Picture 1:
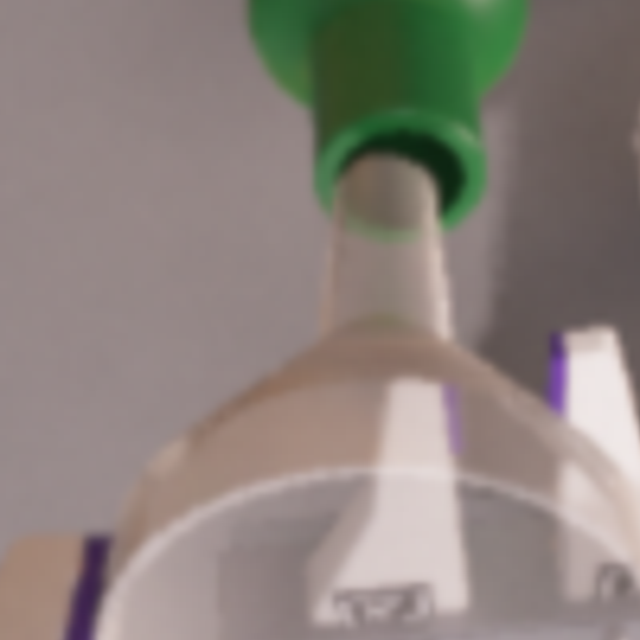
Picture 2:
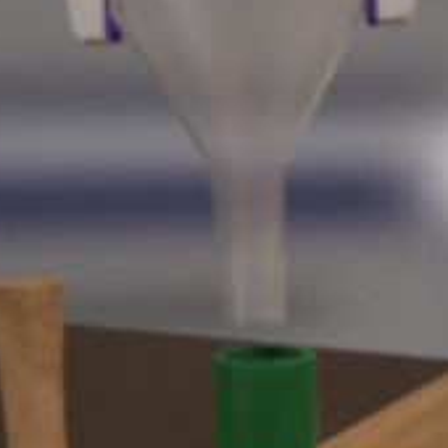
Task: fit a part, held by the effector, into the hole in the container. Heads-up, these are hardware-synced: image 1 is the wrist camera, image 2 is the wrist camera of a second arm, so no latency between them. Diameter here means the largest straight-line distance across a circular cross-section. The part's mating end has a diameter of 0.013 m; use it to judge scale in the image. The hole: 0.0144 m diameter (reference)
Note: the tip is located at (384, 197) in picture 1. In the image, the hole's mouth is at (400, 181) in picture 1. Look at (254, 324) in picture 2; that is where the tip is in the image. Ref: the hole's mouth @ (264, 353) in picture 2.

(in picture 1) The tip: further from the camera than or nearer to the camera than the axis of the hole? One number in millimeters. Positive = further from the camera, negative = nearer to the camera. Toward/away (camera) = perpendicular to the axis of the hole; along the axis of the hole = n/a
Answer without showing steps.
-2.2

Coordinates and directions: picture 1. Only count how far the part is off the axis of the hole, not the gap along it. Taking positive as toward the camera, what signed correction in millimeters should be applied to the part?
-2.2 mm

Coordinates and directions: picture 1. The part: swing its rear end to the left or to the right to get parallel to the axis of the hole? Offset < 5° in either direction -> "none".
none

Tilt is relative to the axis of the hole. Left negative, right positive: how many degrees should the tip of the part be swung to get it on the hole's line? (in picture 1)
-2°

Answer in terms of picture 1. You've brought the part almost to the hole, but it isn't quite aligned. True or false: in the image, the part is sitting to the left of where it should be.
True

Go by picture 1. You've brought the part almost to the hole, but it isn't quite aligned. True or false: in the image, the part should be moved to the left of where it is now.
False

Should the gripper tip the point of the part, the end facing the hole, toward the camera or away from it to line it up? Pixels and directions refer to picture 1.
Toward the camera

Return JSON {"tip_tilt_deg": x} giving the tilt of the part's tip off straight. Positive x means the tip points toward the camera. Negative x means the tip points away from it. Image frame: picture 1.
{"tip_tilt_deg": -7}
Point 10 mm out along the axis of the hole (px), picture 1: (405, 244)
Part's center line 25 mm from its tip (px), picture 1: (384, 348)
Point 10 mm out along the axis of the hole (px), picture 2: (262, 299)
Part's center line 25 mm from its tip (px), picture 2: (248, 185)
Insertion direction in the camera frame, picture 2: [0.01, 0.97, 0.23]
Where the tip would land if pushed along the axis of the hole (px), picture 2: (255, 351)
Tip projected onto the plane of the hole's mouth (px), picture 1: (382, 166)
